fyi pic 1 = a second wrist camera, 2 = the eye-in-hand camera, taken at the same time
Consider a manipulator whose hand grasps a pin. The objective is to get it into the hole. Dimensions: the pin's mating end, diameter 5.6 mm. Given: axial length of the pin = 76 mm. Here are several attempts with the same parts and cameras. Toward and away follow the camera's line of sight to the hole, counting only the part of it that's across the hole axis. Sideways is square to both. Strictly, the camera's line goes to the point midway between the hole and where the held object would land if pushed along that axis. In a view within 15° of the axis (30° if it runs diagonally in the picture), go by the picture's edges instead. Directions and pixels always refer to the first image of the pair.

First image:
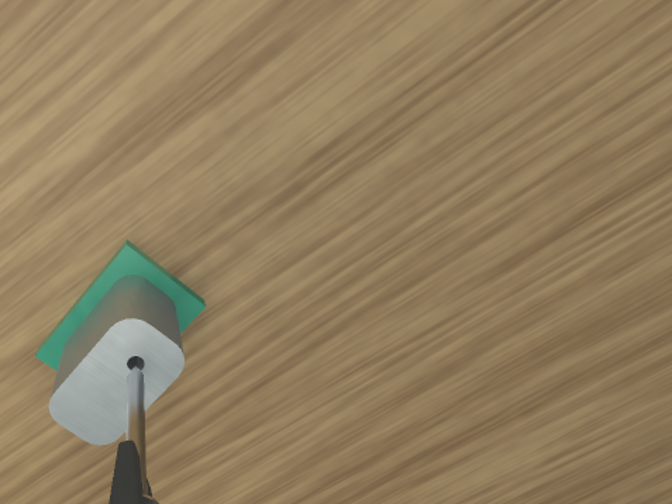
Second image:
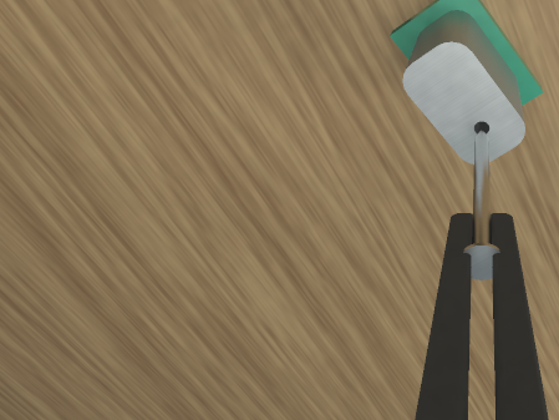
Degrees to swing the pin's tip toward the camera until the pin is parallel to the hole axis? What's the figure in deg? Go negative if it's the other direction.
0

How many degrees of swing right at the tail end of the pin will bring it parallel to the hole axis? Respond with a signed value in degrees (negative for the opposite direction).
0

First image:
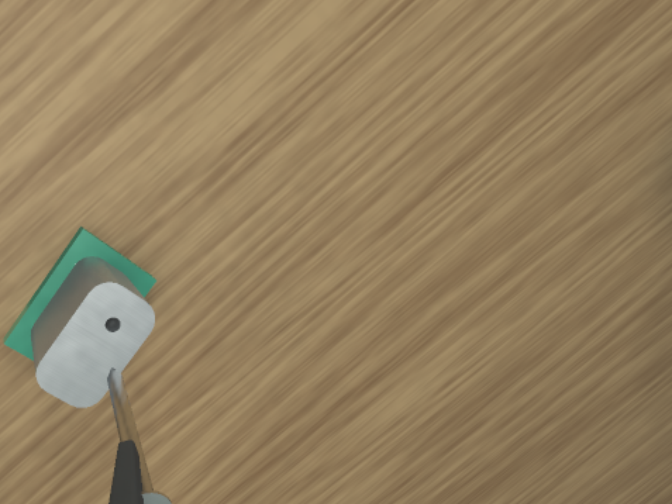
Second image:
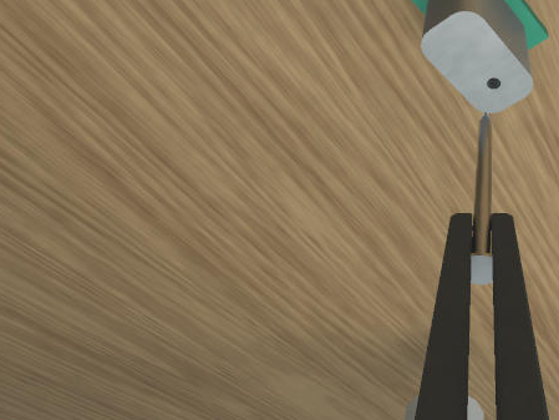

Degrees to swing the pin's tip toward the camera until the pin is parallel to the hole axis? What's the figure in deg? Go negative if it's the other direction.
-2

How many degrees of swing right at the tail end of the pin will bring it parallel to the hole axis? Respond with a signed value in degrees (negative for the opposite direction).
5
